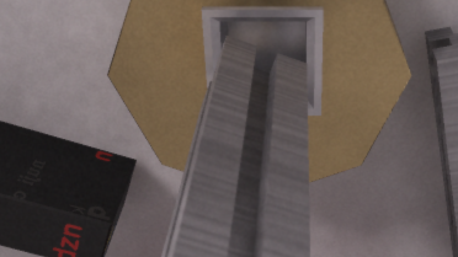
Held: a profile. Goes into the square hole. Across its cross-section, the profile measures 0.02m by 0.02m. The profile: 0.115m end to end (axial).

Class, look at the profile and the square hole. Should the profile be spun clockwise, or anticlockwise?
anticlockwise
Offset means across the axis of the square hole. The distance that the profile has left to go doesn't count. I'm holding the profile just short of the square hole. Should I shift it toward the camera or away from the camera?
I should shift it toward the camera.
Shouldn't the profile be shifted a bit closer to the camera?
Yes
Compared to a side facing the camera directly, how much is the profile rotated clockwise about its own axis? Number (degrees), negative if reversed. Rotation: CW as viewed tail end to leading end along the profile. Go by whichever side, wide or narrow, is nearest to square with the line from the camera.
12
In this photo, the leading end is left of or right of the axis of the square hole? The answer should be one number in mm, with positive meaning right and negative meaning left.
-2.0
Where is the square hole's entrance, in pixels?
x=263, y=64
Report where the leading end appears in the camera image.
x=253, y=84
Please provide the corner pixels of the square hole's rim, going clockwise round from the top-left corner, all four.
x=218, y=24, x=306, y=24, x=306, y=102, x=223, y=102
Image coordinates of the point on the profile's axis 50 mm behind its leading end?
x=235, y=214
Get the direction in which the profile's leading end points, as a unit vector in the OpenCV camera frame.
[0.01, -0.49, 0.87]
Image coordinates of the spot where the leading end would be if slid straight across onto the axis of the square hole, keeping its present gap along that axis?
x=262, y=80
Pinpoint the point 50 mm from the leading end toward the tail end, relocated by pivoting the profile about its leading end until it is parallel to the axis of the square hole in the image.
x=236, y=214
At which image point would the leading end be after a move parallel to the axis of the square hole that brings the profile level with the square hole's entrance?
x=255, y=68
